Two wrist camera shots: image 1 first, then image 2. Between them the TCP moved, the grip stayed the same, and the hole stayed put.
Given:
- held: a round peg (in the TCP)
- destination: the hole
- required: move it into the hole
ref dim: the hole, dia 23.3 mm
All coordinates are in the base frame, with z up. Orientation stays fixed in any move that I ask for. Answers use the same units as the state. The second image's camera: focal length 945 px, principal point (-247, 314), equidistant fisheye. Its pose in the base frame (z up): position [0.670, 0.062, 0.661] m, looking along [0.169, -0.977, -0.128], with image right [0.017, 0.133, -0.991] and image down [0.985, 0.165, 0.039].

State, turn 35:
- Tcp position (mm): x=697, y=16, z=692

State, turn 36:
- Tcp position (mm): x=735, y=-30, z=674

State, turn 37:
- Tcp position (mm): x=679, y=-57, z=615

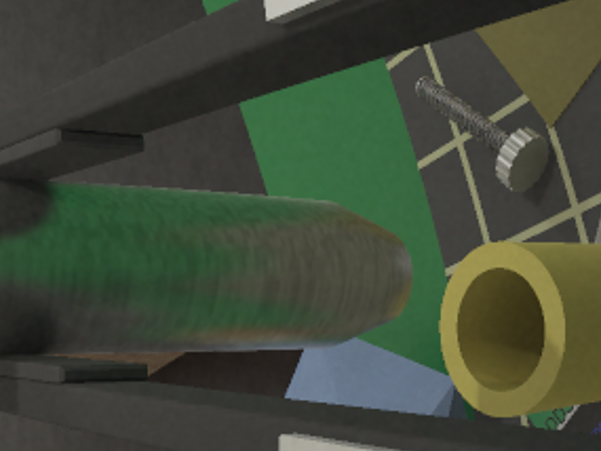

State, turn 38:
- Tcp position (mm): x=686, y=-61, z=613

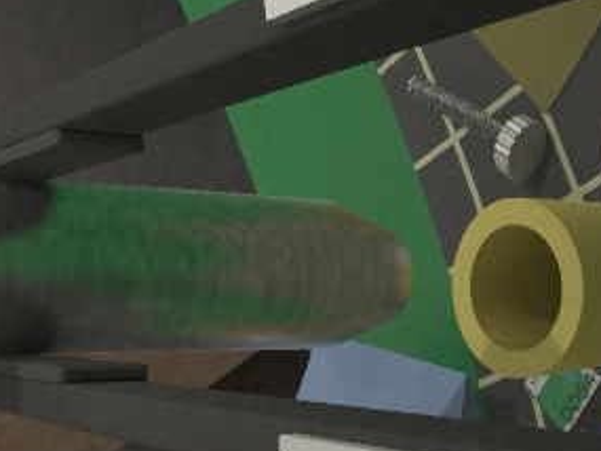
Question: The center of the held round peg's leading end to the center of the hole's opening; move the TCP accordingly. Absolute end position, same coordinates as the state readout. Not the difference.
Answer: x=688, y=-58, z=577
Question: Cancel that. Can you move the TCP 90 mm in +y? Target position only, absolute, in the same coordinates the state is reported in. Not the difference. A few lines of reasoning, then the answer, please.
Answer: Now at x=686, y=-61, z=613
Move by x=0, y=90, z=0
x: 686 + 0 = 686
y: -61 + 90 = 29
z: 613 + 0 = 613
=> x=686, y=29, z=613
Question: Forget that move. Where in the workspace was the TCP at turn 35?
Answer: x=697, y=16, z=692
